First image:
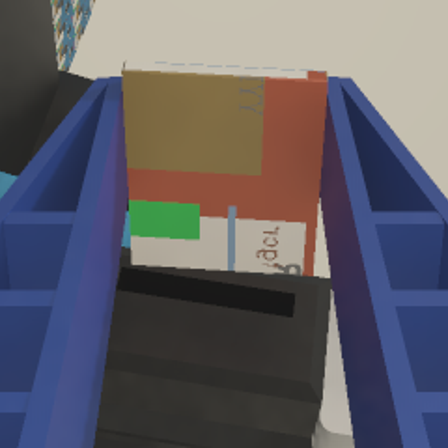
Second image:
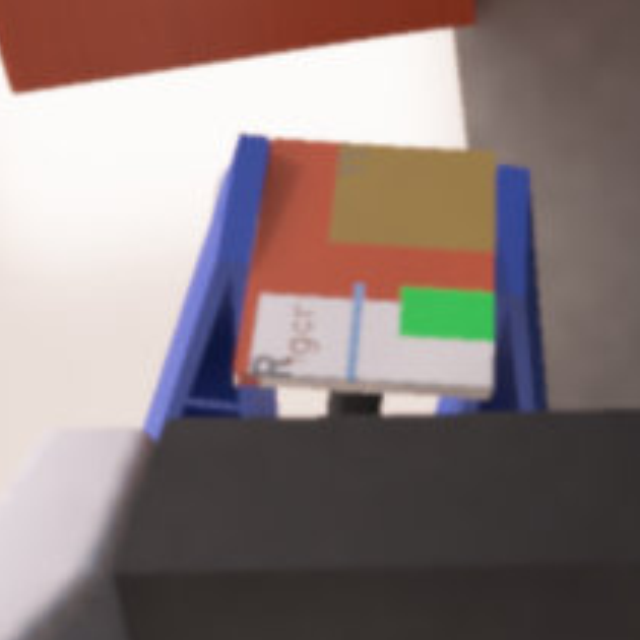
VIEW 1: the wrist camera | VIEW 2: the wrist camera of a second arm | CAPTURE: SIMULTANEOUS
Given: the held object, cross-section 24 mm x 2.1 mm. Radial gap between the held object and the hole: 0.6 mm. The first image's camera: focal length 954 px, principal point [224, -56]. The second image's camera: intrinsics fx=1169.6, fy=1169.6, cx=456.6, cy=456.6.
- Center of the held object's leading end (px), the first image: [222, 265]
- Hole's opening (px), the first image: [205, 291]
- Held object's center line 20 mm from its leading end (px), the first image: [223, 149]
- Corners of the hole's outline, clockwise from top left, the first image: [121, 266], [295, 293], [293, 317], [116, 289]
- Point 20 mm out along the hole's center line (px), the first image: [203, 236]
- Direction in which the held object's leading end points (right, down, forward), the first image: [-0.01, 0.87, 0.48]
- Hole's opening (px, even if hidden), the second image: [385, 453]
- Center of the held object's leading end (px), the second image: [363, 387]
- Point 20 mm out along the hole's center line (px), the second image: [392, 338]
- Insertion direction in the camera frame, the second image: [0.02, 0.58, -0.82]
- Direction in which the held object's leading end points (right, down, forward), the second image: [-0.03, 0.84, -0.55]
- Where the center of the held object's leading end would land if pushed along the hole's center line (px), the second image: [357, 452]
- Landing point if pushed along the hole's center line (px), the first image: [222, 293]
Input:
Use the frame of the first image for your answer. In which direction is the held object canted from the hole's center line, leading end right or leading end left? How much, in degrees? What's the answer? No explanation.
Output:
Left, 1°
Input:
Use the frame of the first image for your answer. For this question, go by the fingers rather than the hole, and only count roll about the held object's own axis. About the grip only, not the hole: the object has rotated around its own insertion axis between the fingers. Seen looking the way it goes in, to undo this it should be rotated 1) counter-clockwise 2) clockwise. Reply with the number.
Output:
1
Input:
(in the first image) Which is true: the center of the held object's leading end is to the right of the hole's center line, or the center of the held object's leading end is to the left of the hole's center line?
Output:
Right
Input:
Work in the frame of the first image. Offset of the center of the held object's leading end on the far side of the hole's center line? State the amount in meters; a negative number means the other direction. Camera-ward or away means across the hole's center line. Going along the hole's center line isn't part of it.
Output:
-0.0003
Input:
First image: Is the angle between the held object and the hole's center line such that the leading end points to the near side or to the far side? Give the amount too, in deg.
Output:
Near side, 22°
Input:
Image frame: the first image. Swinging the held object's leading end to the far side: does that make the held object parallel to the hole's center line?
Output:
Yes
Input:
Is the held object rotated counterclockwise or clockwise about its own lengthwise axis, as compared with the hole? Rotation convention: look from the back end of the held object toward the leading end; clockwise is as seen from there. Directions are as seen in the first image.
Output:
Counterclockwise
